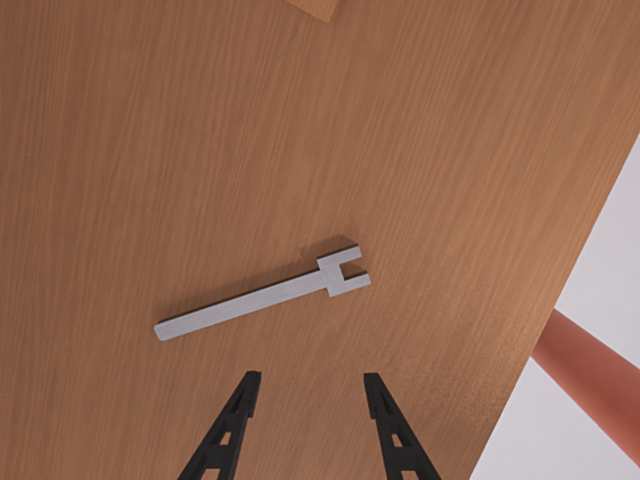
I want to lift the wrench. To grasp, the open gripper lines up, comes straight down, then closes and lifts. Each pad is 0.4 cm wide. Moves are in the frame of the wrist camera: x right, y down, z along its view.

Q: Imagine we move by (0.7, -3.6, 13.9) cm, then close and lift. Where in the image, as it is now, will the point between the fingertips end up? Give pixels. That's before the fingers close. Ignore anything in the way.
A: (325, 267)

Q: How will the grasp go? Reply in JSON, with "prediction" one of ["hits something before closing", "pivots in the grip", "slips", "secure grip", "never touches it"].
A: {"prediction": "never touches it"}

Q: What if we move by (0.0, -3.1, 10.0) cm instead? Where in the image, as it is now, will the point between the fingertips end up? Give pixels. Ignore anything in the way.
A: (315, 278)

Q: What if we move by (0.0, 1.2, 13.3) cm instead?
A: (315, 330)

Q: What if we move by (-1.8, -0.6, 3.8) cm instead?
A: (280, 338)

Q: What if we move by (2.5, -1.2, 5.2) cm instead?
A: (358, 321)

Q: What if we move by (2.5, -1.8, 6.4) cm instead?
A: (357, 307)

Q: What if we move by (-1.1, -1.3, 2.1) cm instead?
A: (289, 332)

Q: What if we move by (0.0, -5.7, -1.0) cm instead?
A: (312, 241)

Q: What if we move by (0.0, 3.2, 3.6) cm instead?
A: (313, 413)
